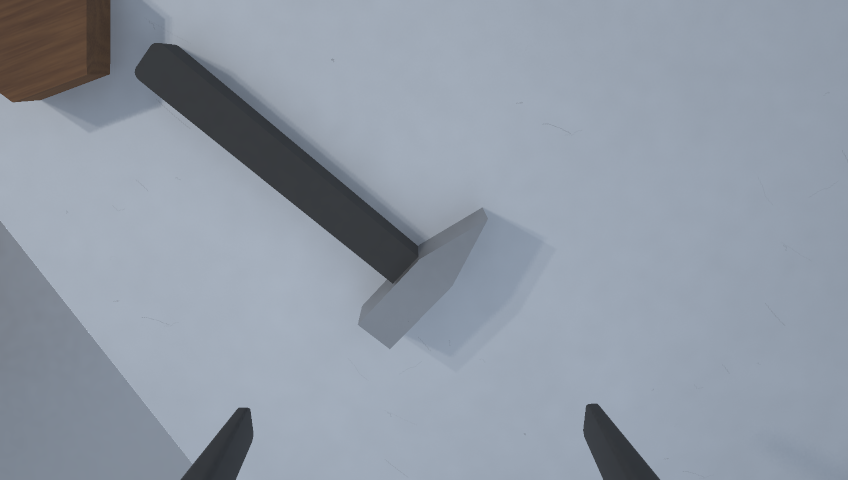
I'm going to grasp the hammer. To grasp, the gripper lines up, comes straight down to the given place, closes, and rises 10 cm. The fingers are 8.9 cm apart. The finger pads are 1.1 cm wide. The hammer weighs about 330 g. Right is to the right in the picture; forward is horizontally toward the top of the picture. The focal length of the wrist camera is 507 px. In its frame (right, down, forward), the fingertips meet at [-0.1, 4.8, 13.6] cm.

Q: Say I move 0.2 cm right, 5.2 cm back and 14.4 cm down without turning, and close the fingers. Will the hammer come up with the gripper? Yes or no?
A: No

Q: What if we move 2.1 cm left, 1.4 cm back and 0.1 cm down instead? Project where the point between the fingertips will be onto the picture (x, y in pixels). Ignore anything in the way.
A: [342, 460]

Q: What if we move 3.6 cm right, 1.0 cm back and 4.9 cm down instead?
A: [517, 355]

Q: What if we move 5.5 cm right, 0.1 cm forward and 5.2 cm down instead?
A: [568, 322]

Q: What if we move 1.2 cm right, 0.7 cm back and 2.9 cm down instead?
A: [456, 378]

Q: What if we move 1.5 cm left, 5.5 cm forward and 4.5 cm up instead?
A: [317, 310]
